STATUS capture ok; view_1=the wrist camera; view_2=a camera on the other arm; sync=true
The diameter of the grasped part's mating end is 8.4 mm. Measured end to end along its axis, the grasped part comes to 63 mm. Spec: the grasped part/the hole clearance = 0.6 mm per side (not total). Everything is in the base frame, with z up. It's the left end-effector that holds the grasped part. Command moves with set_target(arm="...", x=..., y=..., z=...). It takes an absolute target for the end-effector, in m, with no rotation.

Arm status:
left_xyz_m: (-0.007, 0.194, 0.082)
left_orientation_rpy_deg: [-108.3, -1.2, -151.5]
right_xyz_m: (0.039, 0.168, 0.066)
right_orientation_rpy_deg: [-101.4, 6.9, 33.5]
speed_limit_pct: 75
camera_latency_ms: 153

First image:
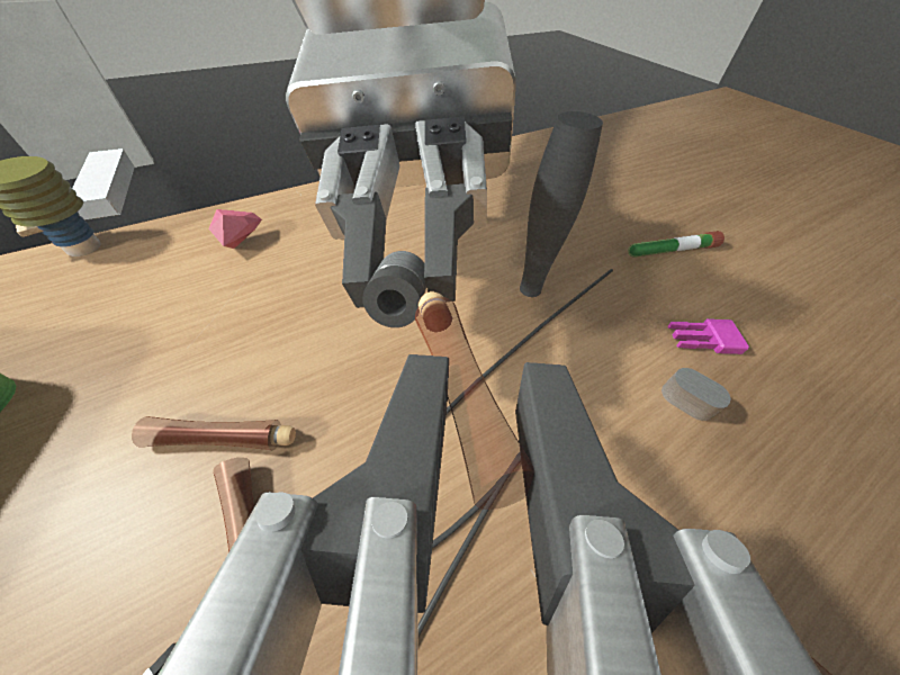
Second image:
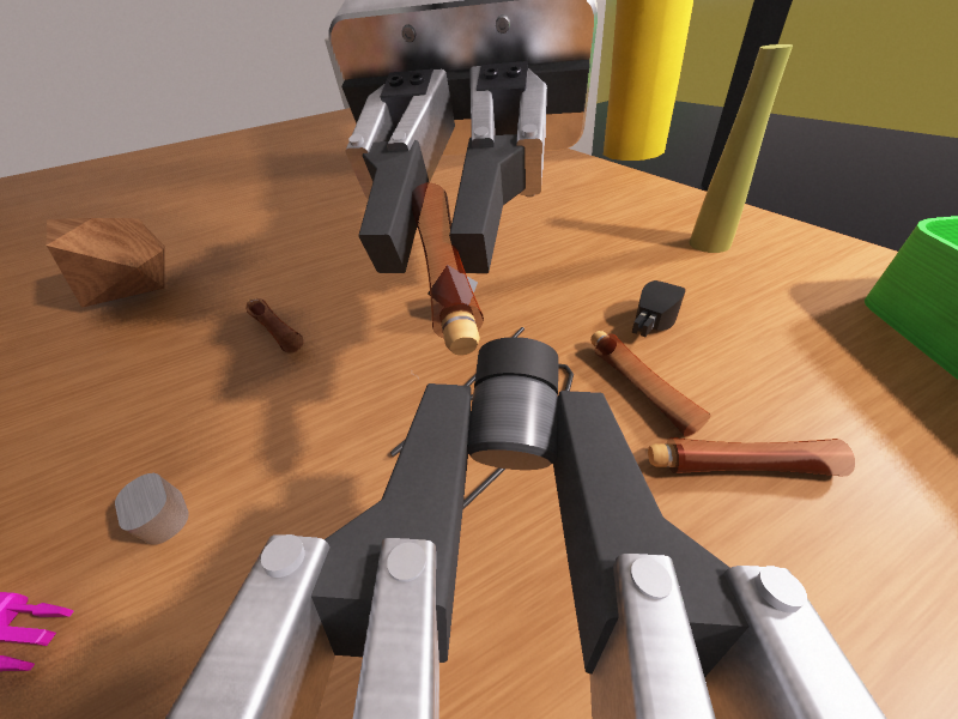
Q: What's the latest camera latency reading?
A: 153 ms
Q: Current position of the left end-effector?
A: (-0.007, 0.194, 0.082)
